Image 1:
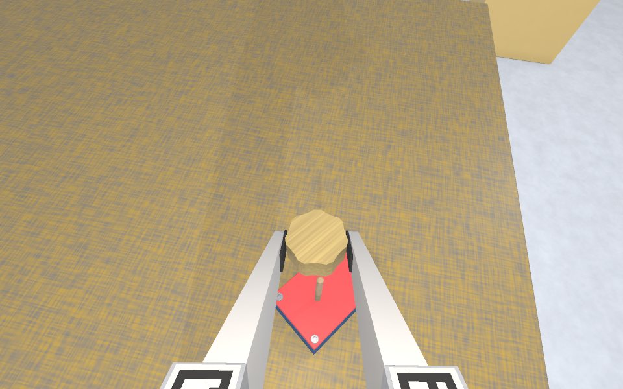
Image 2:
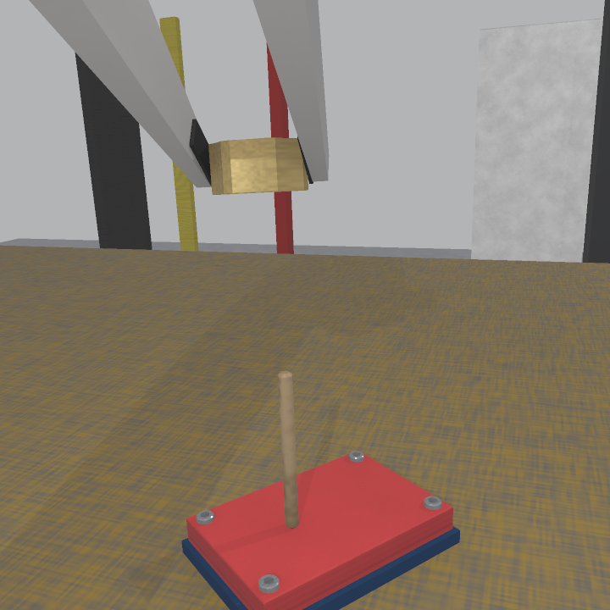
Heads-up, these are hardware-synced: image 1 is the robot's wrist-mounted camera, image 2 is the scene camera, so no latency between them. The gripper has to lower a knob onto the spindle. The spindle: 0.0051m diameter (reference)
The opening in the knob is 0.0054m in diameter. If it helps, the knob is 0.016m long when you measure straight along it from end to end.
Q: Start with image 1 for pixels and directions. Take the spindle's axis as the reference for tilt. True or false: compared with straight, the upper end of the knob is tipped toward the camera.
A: False
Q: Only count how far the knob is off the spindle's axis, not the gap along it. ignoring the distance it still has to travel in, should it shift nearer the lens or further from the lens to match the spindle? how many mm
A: further from the lens, 2 mm
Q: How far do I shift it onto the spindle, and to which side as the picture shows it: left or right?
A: 4 mm to the right
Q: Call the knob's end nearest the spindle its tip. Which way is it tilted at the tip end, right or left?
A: right
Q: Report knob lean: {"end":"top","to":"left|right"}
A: {"end":"top","to":"left"}
